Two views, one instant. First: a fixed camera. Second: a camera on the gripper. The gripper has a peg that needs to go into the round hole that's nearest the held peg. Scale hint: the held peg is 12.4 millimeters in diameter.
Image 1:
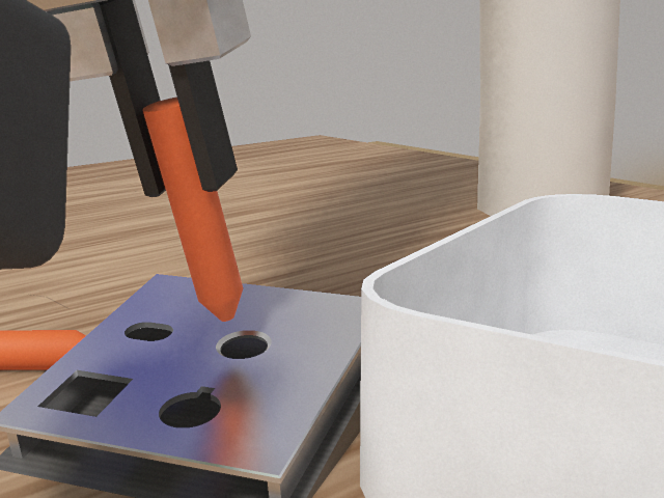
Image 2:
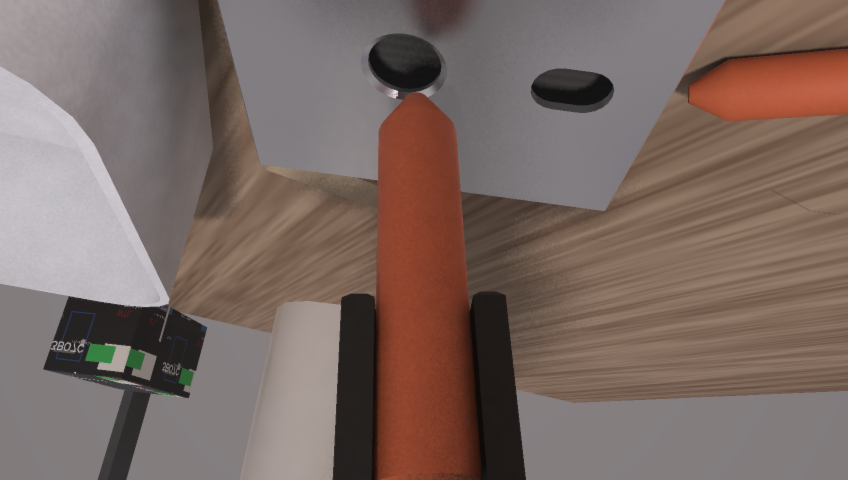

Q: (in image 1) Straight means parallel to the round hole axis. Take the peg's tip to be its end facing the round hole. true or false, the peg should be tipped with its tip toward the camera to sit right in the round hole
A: false

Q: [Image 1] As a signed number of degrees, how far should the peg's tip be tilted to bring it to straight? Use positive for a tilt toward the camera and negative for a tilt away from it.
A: -3°

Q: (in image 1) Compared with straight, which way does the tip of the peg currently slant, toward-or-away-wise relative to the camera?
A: Toward the camera

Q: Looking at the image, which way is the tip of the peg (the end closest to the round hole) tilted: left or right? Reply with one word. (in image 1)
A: right

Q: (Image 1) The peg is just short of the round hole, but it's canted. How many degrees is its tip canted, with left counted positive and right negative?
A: -8°

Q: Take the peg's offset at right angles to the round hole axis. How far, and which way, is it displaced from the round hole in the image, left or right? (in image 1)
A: 3.5 mm left

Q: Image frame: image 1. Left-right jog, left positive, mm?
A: -3.5 mm

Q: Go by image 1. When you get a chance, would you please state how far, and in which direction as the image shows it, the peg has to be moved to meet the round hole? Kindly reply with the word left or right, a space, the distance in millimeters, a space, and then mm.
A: right 3.5 mm
